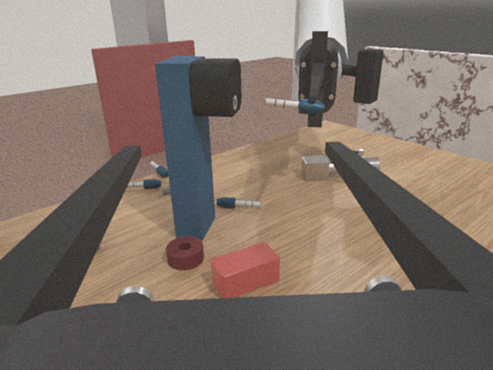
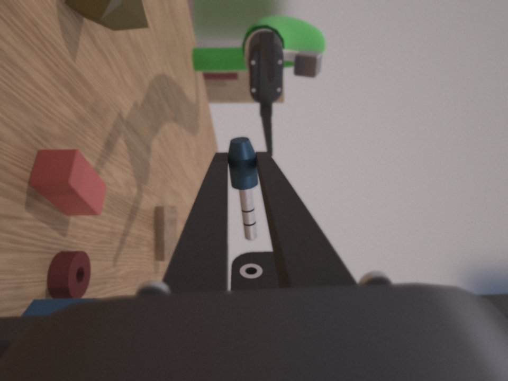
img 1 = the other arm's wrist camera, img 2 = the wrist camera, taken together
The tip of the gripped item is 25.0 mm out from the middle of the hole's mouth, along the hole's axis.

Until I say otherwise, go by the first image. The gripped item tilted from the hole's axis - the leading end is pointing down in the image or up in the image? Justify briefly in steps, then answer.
Leading end at (264, 101)
50 mm back along its center line: (322, 108)
If it were straight, that would be at (323, 103)
The difference has a component of 5.4 px down in the image
At about 1.21 px/mm, that's 5.4 / 1.21 = 4.5 mm
Its rear end leans asin(4.5 / 50) = 5° that way, so its leading end points up in the image
=> up
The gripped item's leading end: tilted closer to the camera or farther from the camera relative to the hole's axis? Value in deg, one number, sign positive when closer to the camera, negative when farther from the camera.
3
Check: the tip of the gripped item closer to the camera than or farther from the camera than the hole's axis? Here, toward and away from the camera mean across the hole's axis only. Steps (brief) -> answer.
The first image: leading end at (264, 101), hole at (235, 102)
The second image: leading end at (251, 237), hole at (251, 270)
Let g be the gap along the axis, d the offset away from the first image's camera, and s the offset downward in the first image
s ≈ -1.3 mm
In the first image it looks 25.7 mm out along the axis: 0.97 g + 0.23 d = 25.7
In the second image it looks 15.9 mm out along the axis: 0.78 g - 0.61 d + 0.13 s = 15.9
Solving: g = 25.1 mm, d = 5.8 mm
=> farther
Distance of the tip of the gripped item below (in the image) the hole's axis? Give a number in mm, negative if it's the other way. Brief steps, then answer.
Leading end at (264, 101), hole at (235, 102)
Gap along the axis ≈ 25.0 mm
Pushed straight in, it lands at (236, 101)
Its miss has a component of 1.5 px up in the image
Scale that way ≈ 1.17 px/mm
Offset = 1.5 / 1.17 = 1.3 mm
=> -1.3
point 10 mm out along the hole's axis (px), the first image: (246, 102)
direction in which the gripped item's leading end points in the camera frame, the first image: [-0.98, -0.15, 0.13]
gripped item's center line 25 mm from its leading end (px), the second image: (246, 193)
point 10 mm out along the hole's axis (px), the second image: (251, 255)
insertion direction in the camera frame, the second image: [0.00, 0.91, 0.42]
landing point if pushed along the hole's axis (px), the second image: (251, 278)
